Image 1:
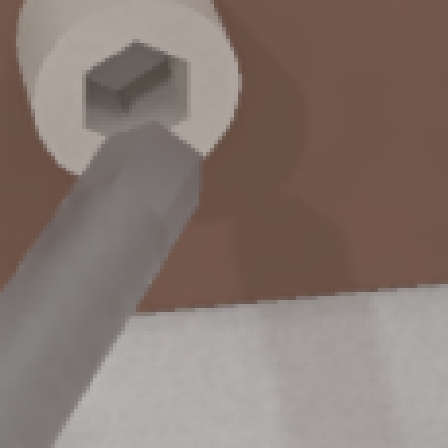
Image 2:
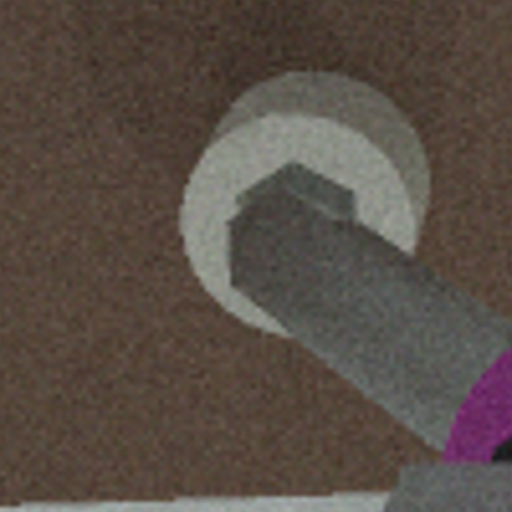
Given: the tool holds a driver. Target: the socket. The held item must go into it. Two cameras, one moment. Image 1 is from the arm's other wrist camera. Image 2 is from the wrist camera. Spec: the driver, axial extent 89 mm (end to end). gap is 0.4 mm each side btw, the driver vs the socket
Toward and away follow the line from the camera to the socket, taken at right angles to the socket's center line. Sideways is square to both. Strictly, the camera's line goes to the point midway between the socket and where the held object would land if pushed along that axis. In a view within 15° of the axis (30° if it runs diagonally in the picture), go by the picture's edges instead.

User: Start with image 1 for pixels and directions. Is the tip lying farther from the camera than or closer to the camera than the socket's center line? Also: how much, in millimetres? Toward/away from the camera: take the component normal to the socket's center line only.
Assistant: 1.4 mm farther
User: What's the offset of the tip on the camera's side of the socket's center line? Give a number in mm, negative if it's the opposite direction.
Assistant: -1.4
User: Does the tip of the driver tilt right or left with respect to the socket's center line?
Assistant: right
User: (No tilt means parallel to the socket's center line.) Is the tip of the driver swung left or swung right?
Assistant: It's swung right.
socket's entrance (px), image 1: [136, 95]
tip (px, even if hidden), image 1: [154, 167]
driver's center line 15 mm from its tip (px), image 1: [86, 273]
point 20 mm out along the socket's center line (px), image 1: [182, 228]
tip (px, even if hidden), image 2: [279, 244]
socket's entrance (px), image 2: [298, 226]
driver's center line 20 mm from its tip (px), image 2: [392, 326]
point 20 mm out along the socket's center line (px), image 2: [257, 325]
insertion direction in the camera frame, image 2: [0.01, -0.38, 0.92]
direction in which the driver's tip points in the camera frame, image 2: [-0.45, -0.31, 0.84]
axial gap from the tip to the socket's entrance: 8.5 mm
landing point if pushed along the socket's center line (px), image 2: [296, 205]
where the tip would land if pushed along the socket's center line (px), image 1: [136, 113]
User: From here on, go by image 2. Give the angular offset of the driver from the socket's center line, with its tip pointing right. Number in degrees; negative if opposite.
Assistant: -23
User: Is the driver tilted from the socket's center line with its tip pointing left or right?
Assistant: left
